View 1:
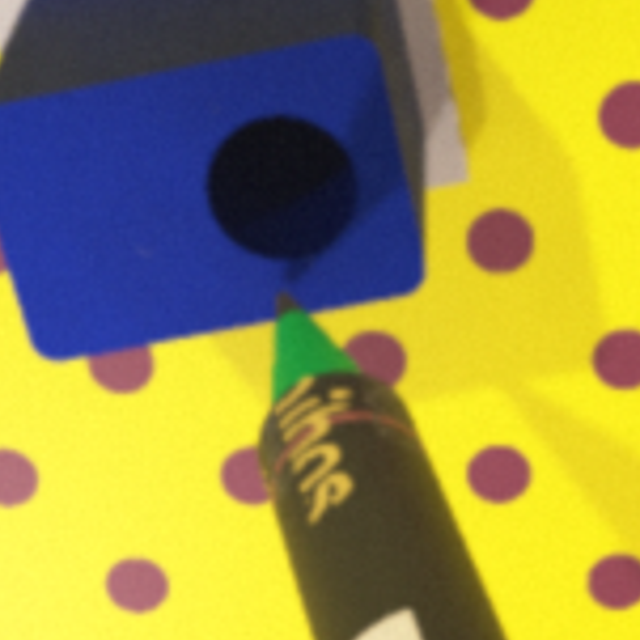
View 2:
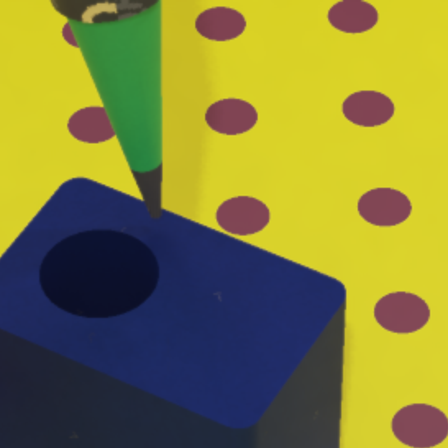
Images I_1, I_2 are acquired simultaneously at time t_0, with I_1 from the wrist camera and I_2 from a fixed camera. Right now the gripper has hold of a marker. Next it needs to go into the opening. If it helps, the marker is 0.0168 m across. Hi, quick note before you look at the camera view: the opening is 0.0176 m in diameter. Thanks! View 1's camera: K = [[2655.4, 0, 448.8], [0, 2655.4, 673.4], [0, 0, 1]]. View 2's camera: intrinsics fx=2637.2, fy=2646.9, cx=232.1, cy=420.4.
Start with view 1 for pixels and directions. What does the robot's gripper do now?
Tilt the marker's back end 11° left, pivoting on its leading end. Move the marker 1.8 mm left and 12.4 mm toward the camera. Then push it straight in.
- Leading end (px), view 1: [283, 297]
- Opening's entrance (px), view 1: [281, 188]
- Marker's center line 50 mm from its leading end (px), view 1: [352, 485]
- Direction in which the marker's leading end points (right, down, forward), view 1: [-0.19, -0.50, 0.84]
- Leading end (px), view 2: [156, 215]
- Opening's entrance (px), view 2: [99, 273]
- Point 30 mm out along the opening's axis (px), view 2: [90, 123]
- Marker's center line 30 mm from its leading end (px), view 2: [122, 48]
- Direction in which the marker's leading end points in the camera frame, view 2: [0.14, 0.72, 0.68]
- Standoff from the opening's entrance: 2.4 mm
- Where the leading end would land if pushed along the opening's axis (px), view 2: [156, 226]
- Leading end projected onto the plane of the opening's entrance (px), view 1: [284, 290]
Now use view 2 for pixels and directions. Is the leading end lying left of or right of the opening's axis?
Right
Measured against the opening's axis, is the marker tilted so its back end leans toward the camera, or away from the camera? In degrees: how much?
Away, 8°
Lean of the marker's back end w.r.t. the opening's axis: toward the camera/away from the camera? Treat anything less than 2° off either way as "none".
Away
